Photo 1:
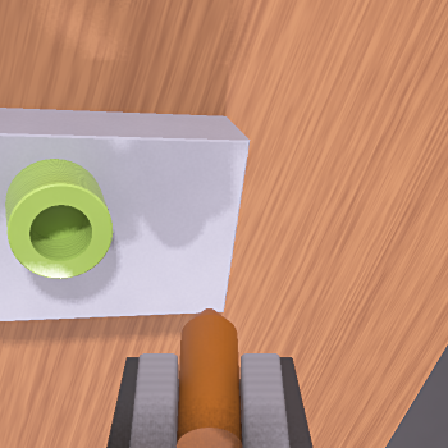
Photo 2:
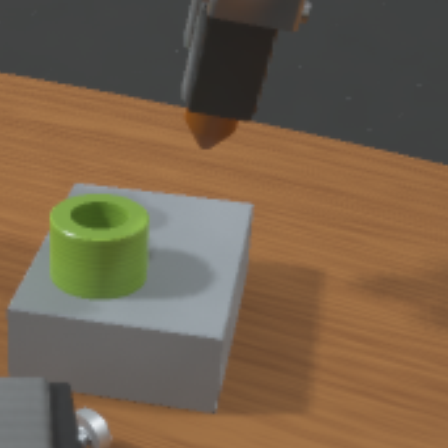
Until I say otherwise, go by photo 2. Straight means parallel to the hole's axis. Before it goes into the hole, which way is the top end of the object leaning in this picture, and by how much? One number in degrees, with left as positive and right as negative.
-8°
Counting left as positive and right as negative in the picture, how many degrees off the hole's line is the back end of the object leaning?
-8°
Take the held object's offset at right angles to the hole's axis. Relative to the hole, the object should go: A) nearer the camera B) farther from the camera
A
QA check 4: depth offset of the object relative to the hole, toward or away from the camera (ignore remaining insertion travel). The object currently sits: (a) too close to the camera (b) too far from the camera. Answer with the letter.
b
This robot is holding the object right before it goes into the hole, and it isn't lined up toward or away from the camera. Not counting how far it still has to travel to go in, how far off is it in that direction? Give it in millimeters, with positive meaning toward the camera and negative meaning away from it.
-33.0 mm
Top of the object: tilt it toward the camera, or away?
Away
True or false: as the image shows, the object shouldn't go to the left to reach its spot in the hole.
False
